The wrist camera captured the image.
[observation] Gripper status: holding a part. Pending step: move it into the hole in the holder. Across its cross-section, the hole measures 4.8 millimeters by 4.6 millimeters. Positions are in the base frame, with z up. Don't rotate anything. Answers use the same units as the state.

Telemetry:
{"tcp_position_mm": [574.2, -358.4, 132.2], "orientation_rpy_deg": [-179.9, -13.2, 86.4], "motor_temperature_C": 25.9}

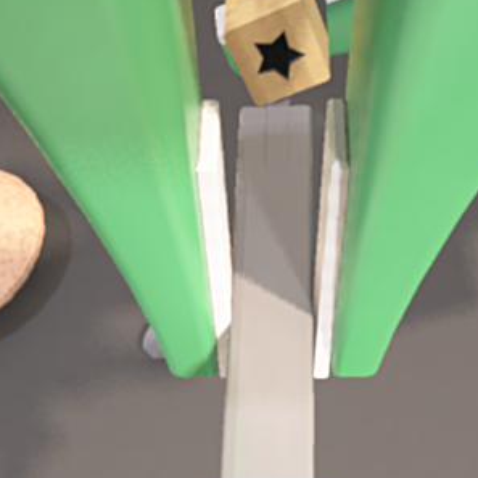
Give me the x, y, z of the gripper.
[574.2, -358.4, 132.2]
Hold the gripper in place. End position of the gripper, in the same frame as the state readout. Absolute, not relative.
[574.2, -358.4, 132.2]
